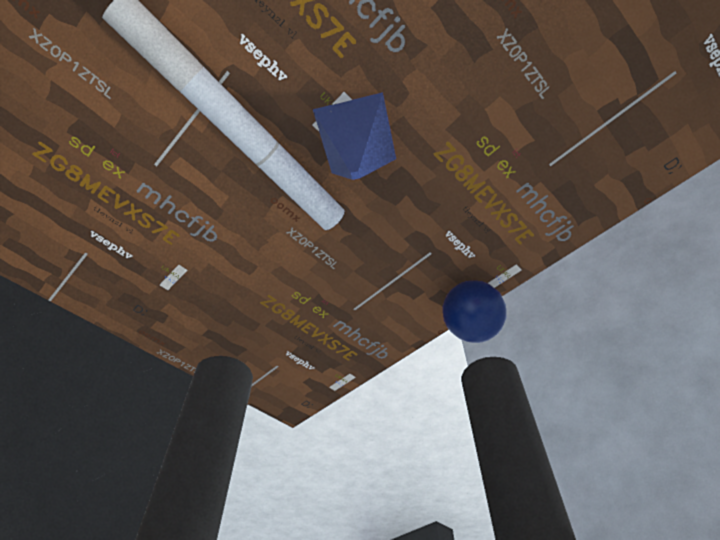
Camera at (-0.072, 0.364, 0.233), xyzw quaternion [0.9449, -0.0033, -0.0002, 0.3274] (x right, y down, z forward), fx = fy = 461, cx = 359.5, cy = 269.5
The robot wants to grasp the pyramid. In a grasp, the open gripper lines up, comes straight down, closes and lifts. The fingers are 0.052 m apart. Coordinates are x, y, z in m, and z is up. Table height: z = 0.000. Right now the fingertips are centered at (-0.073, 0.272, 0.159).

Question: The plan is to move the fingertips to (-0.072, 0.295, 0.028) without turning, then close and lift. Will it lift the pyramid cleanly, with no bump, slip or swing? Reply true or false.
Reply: false
